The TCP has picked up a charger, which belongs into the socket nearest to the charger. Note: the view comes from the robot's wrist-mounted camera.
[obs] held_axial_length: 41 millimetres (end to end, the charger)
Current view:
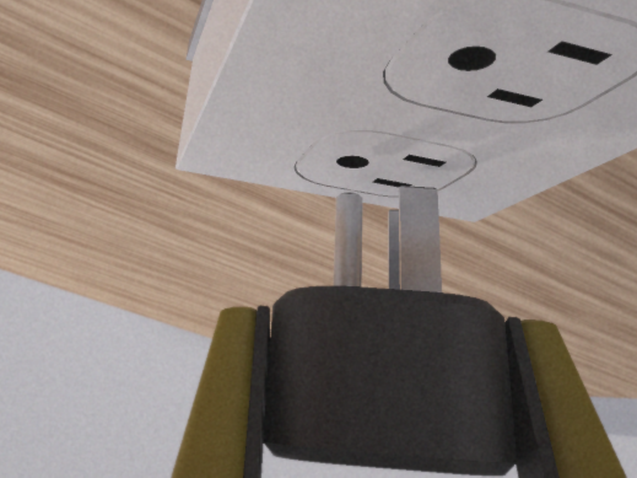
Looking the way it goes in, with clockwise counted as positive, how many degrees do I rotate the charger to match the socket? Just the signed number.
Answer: +18.0
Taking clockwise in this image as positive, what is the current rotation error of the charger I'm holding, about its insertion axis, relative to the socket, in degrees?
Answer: -18.0°
